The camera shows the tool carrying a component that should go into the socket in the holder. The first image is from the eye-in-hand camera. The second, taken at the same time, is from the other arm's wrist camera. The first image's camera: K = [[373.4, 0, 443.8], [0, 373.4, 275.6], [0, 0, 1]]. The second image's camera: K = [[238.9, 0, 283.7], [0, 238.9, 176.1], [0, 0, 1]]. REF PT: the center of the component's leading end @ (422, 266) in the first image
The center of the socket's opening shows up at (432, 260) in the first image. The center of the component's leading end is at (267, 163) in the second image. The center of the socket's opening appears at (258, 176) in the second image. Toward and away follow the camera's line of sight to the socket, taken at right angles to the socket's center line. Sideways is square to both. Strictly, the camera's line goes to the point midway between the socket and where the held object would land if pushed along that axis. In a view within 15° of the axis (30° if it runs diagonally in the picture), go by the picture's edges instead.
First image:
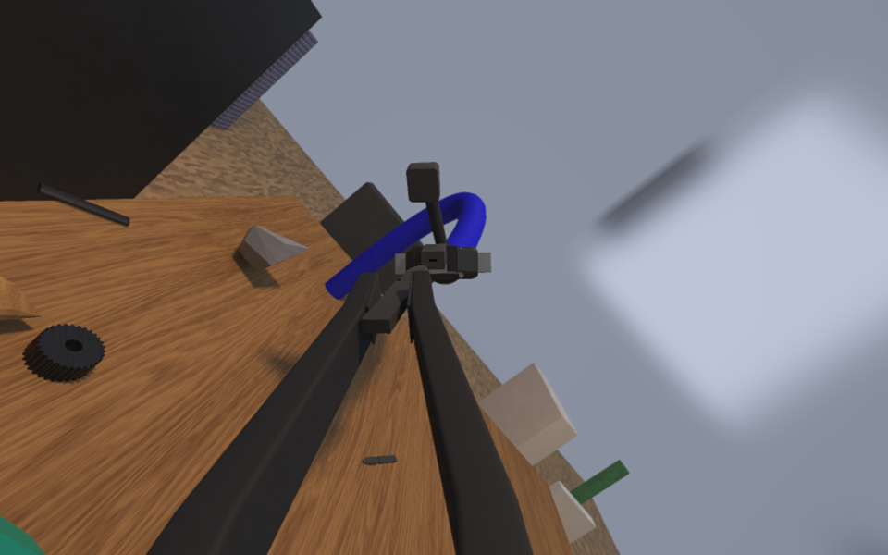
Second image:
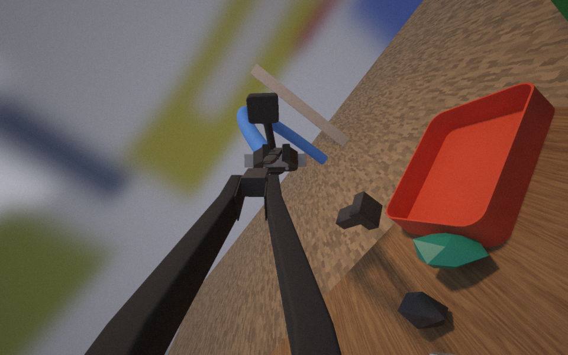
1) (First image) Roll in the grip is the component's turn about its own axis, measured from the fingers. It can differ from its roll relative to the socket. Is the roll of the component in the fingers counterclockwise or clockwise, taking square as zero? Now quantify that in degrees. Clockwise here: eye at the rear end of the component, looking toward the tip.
Can't tell exactly from this view: somewhere between 27° clockwise and 7° counterclockwise. I'd look again from closer, or from another side.
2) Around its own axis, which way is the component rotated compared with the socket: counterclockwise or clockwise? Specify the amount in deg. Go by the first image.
Hard to tell from this view: somewhere between 7° clockwise and 26° counterclockwise. A closer look or another angle would help.
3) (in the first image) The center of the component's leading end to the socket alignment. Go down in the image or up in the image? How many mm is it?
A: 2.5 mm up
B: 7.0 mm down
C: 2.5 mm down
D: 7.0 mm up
C
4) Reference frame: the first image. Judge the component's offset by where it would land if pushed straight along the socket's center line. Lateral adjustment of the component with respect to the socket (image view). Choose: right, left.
Right
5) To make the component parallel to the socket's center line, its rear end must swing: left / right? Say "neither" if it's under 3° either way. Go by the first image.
right
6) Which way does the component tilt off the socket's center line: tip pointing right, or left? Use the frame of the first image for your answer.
right
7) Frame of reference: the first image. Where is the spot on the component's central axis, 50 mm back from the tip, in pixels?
(397, 298)
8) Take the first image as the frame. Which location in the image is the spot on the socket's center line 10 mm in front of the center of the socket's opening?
(431, 264)
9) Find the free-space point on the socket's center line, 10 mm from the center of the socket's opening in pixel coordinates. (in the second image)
(260, 172)
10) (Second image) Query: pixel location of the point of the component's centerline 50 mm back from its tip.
(275, 153)
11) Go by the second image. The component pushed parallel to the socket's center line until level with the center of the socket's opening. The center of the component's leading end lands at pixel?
(263, 172)
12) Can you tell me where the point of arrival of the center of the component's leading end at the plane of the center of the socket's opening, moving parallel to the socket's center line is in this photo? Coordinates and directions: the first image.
(427, 256)
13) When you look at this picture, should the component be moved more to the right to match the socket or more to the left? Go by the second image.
left
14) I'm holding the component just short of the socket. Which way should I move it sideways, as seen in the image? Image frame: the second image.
Left.
